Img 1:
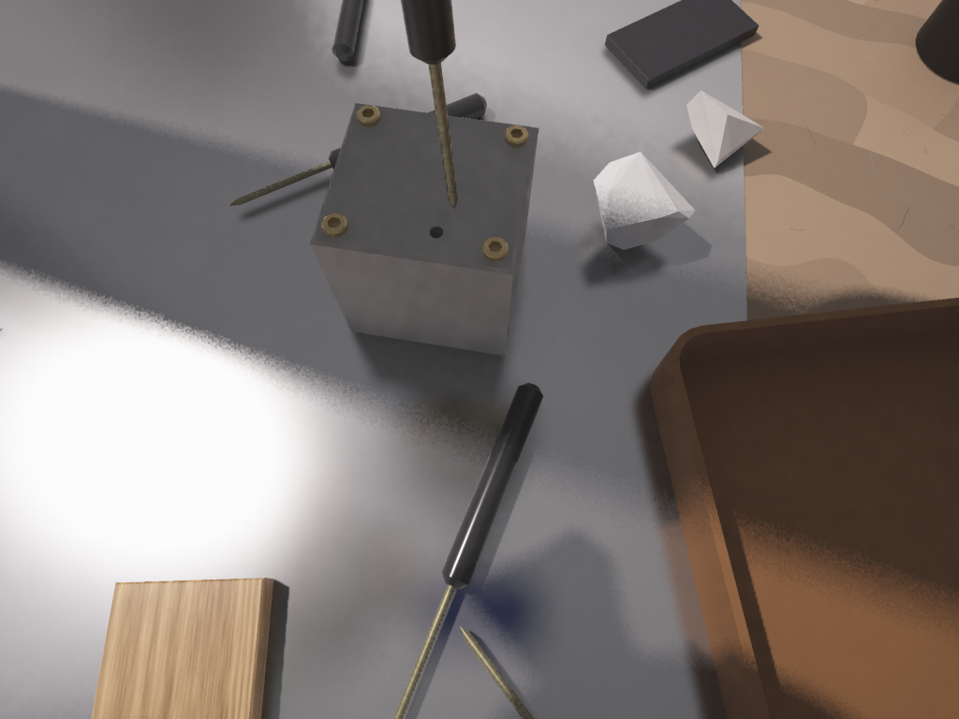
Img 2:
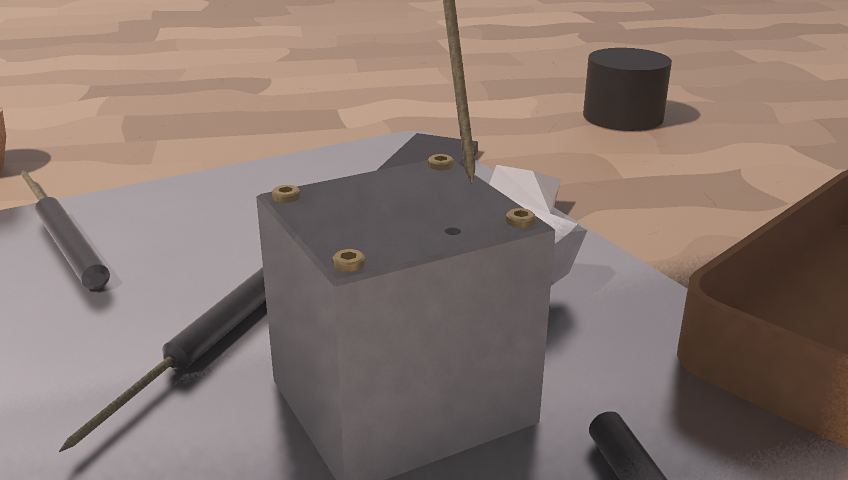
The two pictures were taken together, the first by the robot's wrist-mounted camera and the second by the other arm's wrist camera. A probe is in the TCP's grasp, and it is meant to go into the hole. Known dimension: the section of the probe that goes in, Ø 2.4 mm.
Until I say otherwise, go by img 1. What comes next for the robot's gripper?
Tilt the probe's tail end 3 deg right and 9 deg closer to the camera, pivoting on its tip. Shift the probe 5 mm left and 1 mm farther from the camera. Then slide it straight in.

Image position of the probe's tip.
(454, 209)

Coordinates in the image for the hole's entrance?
(436, 232)

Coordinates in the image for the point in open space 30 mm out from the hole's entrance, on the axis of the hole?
(426, 150)

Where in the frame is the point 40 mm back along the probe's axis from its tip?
(433, 51)

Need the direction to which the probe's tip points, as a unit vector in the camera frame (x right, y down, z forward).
[0.06, 0.51, 0.86]

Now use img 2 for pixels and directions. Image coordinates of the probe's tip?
(472, 183)

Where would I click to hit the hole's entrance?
(452, 231)

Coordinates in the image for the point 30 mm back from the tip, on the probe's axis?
(454, 42)

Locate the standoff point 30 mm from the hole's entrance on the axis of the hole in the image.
(455, 96)

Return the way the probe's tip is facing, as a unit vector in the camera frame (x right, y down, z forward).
[0.14, 0.91, 0.38]

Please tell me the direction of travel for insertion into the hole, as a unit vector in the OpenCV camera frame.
[0.00, 0.89, 0.46]

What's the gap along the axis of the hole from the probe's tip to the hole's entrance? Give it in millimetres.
10 mm

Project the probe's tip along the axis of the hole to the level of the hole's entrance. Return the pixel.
(470, 225)

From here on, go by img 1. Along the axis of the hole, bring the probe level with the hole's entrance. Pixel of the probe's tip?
(455, 232)
